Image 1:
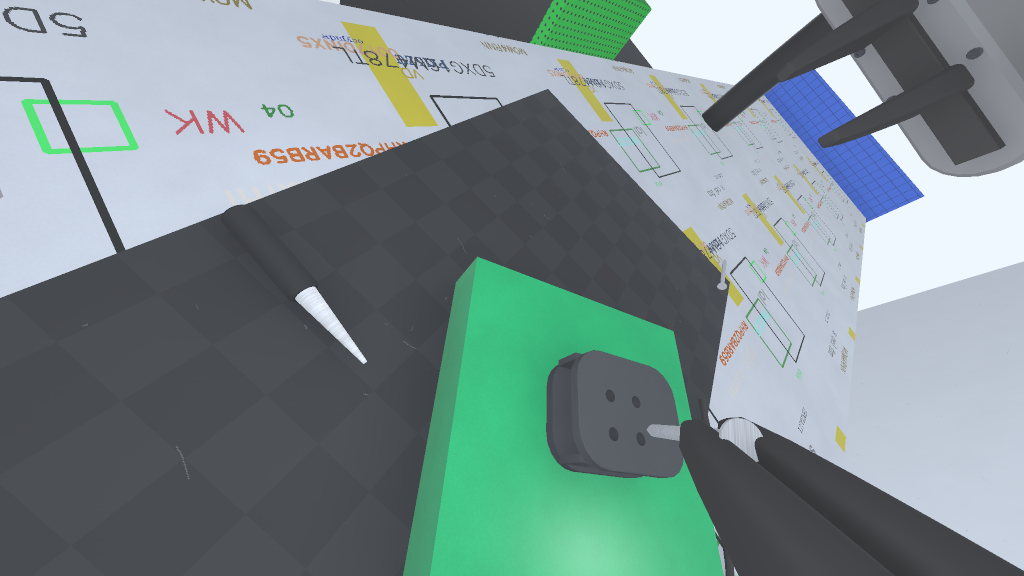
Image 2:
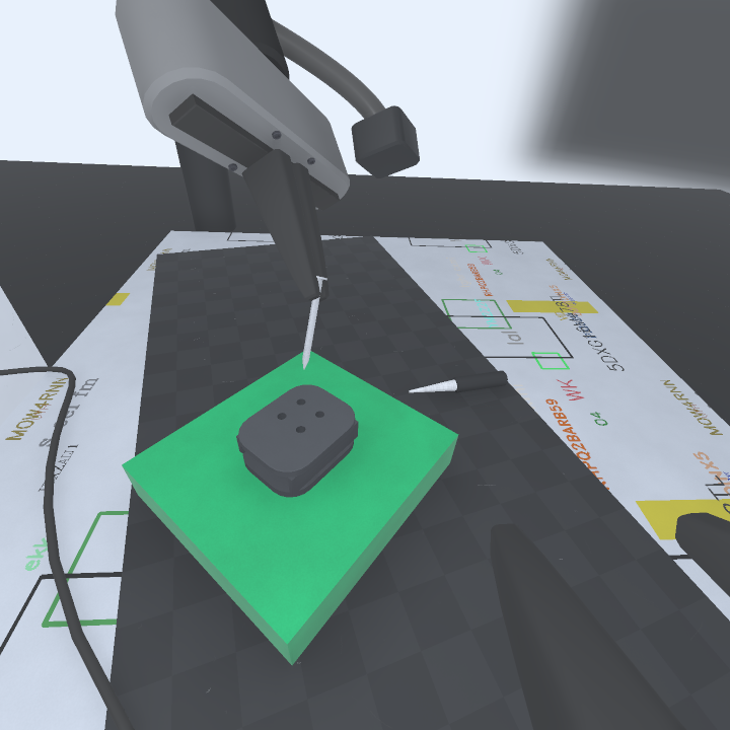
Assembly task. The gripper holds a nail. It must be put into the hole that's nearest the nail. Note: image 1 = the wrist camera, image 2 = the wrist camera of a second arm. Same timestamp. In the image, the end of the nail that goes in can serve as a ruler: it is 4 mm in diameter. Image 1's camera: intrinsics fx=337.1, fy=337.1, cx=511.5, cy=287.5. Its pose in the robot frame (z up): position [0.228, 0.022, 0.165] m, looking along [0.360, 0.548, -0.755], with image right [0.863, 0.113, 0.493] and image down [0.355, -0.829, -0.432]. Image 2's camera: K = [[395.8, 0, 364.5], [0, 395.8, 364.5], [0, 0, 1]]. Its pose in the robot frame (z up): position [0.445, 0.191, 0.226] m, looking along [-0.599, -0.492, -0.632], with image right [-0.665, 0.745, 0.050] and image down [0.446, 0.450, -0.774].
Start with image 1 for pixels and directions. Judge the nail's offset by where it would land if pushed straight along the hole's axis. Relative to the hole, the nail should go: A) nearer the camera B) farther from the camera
B
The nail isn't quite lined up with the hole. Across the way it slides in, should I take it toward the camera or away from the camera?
away
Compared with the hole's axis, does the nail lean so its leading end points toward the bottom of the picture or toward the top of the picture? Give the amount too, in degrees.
5° up
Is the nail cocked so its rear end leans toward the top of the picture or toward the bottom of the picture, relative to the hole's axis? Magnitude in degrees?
5° down
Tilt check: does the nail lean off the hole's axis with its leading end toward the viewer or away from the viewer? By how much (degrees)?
31° away
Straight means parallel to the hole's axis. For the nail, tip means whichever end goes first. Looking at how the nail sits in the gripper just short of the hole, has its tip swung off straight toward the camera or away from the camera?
Its tip has swung 31° away from the camera.
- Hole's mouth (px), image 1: (613, 434)
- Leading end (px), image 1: (647, 429)
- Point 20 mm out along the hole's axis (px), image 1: (652, 428)
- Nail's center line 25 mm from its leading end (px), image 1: (679, 433)
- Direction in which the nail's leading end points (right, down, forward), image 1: [0.01, 0.35, 0.94]
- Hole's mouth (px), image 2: (301, 402)
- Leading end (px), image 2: (304, 369)
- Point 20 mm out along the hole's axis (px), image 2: (299, 377)
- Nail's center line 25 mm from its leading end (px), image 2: (311, 327)
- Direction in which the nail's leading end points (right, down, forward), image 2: [-0.19, 0.97, 0.15]
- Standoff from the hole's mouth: 22.0 mm
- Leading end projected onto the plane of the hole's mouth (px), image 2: (305, 396)
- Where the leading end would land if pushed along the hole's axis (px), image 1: (604, 435)
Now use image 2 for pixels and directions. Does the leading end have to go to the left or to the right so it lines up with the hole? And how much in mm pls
3.0 mm left
